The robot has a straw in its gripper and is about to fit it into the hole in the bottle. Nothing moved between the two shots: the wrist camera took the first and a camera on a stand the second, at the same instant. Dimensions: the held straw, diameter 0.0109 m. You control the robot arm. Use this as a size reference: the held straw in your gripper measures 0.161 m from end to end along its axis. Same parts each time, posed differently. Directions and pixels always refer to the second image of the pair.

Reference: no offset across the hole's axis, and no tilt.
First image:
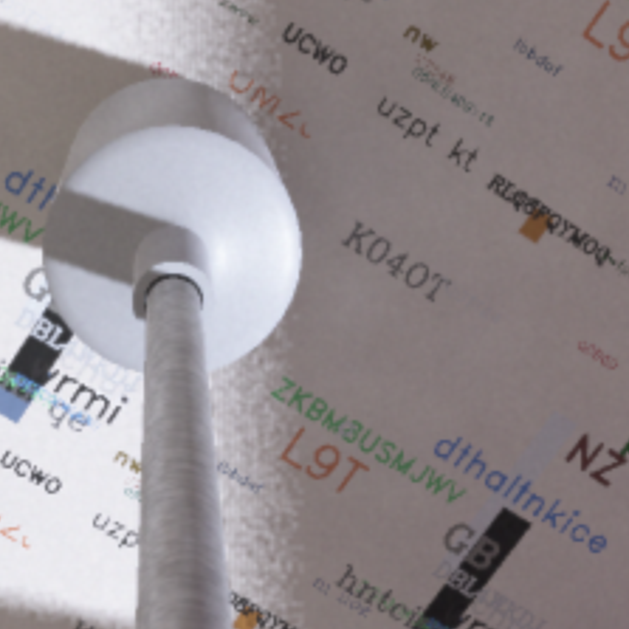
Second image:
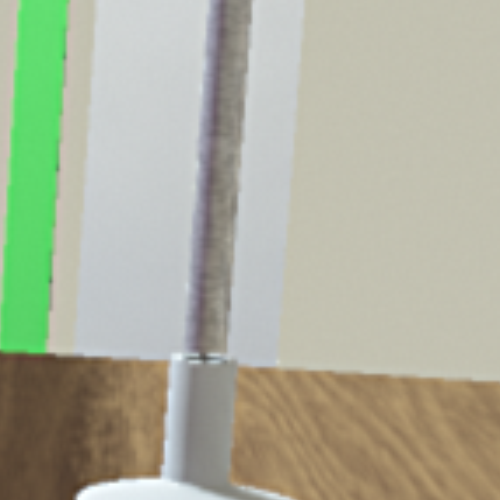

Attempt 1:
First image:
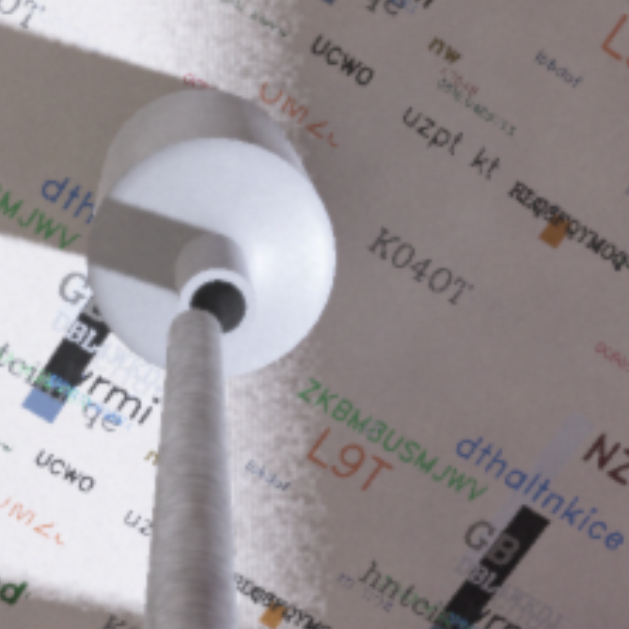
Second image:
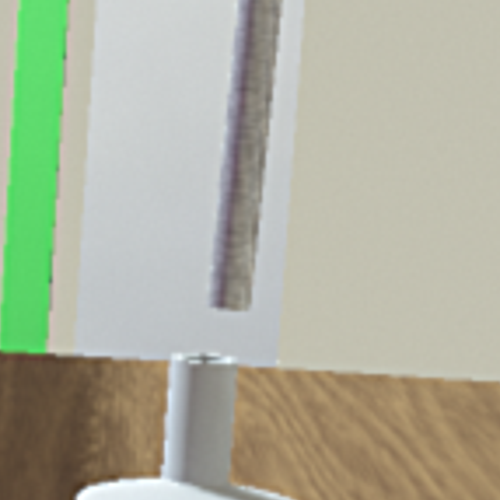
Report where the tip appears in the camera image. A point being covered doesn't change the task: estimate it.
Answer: [228, 307]
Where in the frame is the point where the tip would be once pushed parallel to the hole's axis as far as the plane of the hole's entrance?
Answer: [224, 358]
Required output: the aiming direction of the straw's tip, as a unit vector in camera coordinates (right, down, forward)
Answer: [-0.07, 0.98, 0.19]

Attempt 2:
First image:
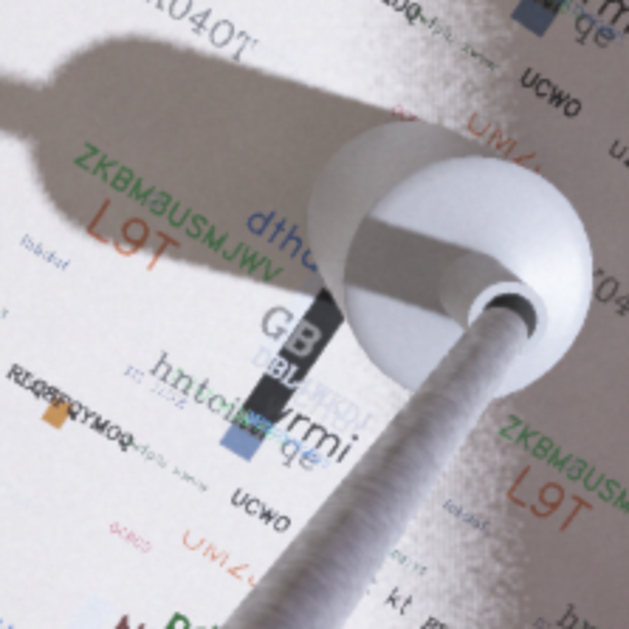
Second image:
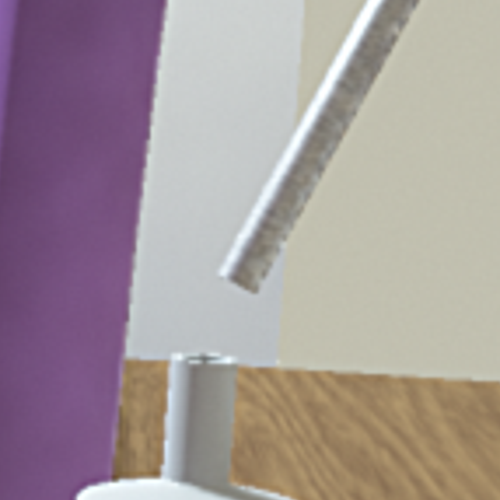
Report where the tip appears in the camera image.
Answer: [236, 283]
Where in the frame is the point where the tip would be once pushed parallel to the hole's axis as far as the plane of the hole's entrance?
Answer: [231, 361]
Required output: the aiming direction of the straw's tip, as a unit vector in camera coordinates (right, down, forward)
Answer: [-0.46, 0.87, 0.16]

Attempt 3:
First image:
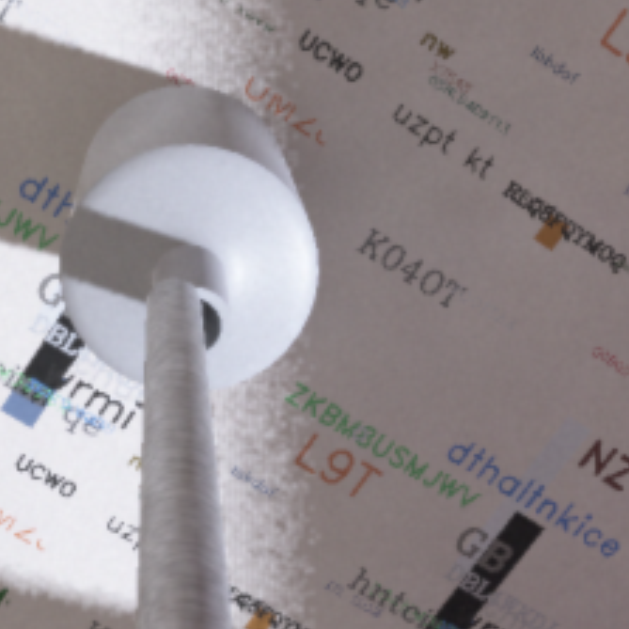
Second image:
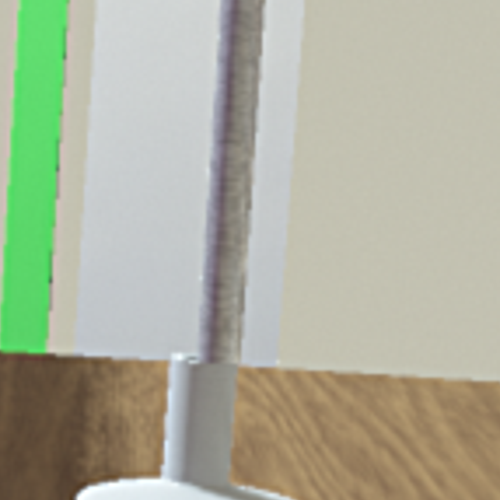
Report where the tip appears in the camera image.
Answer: [218, 360]
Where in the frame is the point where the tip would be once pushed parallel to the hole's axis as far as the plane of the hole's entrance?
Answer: [218, 361]
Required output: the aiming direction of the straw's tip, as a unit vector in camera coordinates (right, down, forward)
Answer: [-0.04, 0.98, 0.17]

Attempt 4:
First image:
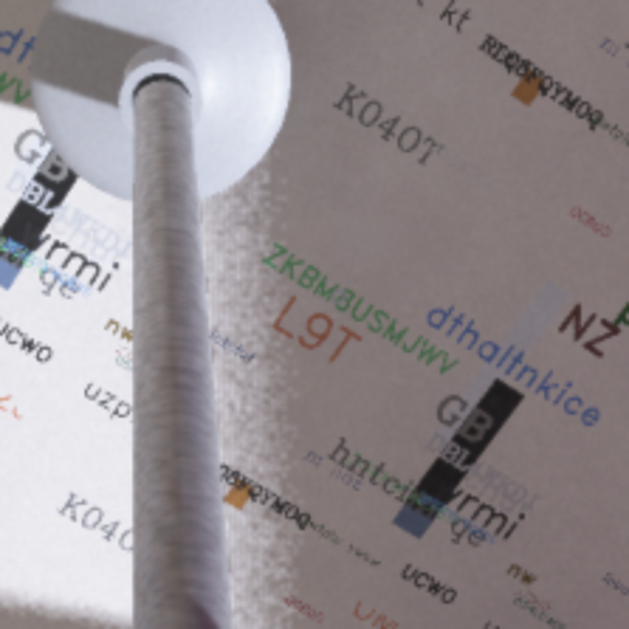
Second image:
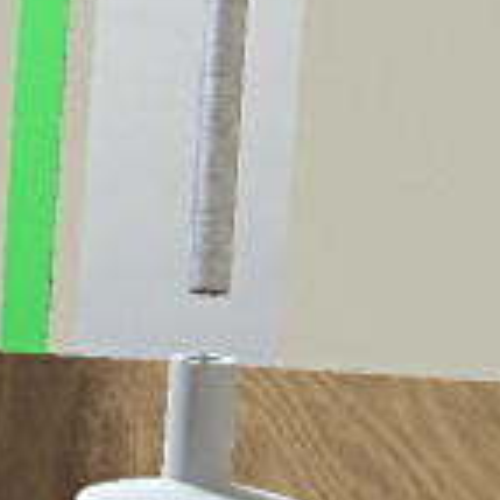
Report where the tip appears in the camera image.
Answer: [207, 292]
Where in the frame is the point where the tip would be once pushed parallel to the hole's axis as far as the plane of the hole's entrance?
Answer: [203, 359]
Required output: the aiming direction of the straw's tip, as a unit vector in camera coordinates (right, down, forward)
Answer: [-0.08, 0.99, -0.14]

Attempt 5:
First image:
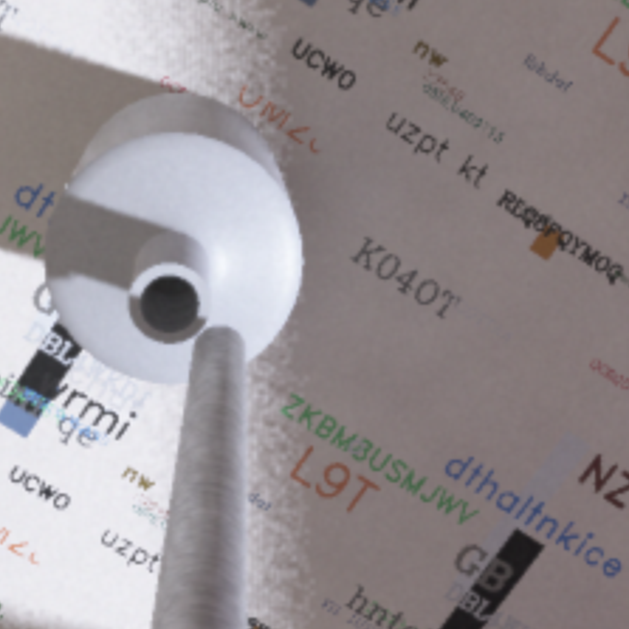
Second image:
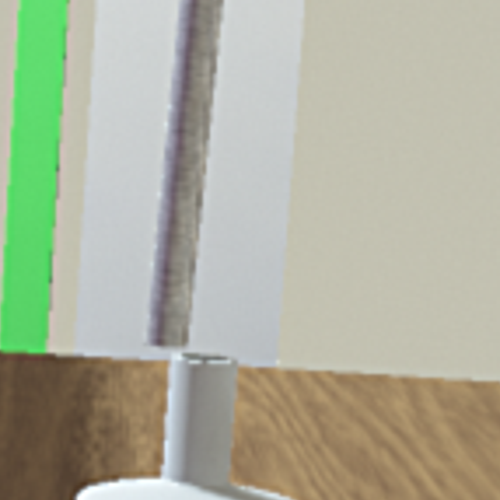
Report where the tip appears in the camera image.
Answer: [166, 344]
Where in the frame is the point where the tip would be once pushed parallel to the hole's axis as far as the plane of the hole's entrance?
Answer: [165, 351]
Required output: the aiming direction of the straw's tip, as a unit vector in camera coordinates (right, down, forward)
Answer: [-0.08, 0.98, 0.19]
